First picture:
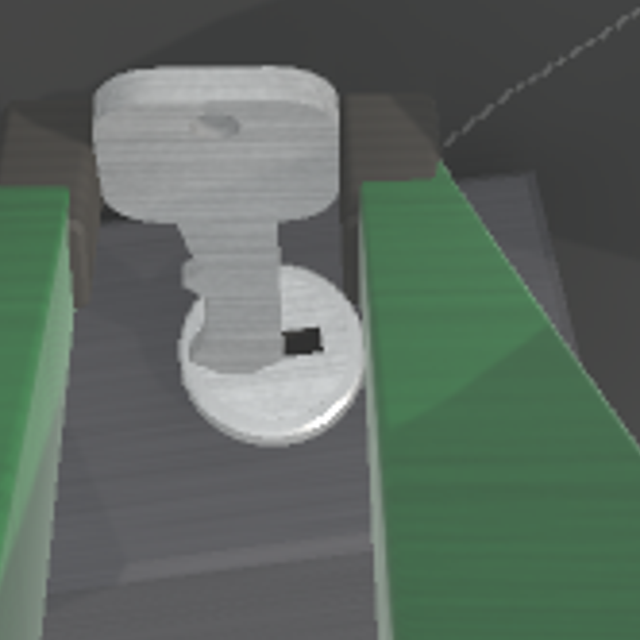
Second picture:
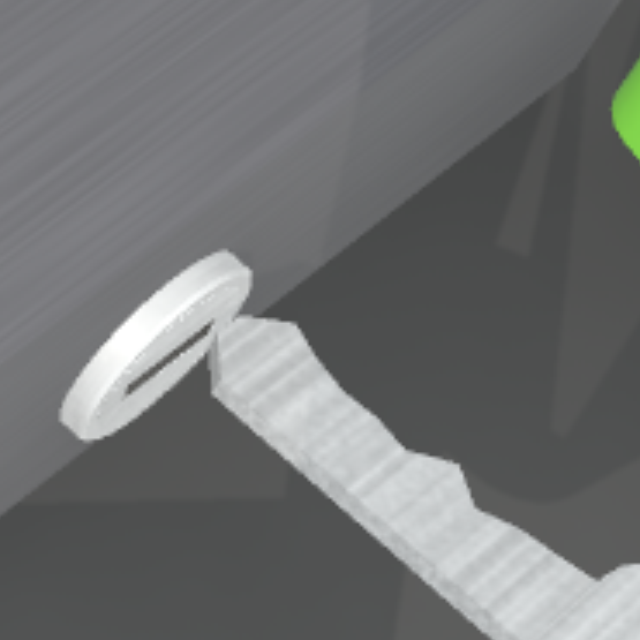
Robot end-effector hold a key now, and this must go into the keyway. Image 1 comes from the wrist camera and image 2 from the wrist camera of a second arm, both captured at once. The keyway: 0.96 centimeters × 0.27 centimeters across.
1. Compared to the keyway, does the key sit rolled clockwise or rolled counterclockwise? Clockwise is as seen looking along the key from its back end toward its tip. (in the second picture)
Clockwise
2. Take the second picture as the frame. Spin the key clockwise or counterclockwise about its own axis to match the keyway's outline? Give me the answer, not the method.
Counterclockwise
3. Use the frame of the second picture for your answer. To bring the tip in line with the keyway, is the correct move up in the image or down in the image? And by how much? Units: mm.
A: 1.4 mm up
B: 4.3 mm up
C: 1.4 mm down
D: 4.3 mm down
D
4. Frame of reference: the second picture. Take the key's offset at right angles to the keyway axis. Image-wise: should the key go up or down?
Down
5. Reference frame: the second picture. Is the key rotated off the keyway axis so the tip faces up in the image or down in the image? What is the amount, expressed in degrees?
1° down
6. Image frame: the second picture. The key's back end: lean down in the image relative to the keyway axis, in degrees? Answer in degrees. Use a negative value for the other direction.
-1
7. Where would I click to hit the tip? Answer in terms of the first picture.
(236,364)
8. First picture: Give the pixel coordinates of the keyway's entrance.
(272,345)
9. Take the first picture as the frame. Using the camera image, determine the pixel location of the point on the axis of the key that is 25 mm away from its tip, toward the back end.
(225,240)
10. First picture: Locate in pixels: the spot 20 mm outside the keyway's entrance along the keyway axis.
(269,245)
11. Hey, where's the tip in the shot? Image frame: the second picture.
(224,331)
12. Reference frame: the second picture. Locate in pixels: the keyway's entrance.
(168,359)
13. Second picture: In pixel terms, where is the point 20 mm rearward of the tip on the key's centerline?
(434,512)
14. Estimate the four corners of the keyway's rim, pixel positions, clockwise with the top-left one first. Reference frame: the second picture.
(128,384), (216,316), (207,334), (120,401)
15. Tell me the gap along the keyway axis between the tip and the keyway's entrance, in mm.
1.5
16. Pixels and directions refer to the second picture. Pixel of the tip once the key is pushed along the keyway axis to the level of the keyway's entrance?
(209,318)
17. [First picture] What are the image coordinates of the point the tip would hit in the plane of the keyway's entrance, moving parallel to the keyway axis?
(236,371)
